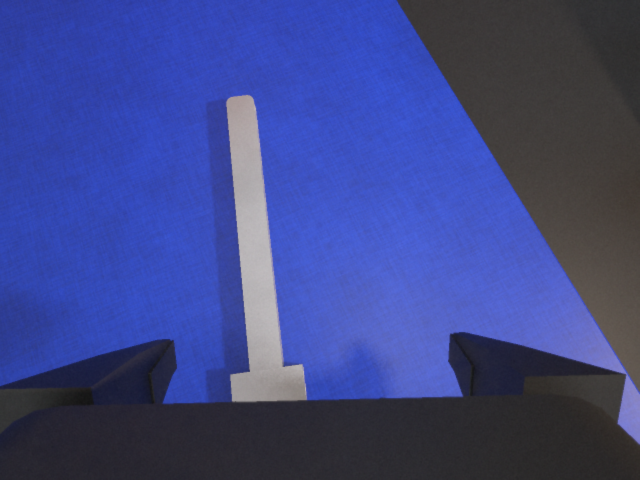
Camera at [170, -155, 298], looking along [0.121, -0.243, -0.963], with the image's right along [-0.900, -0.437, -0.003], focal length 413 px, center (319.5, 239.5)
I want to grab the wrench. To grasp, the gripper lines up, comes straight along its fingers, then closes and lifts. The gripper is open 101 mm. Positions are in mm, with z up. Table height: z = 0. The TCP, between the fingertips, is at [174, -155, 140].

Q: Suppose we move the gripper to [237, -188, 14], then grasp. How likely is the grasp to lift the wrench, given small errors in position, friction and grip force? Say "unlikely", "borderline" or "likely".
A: borderline
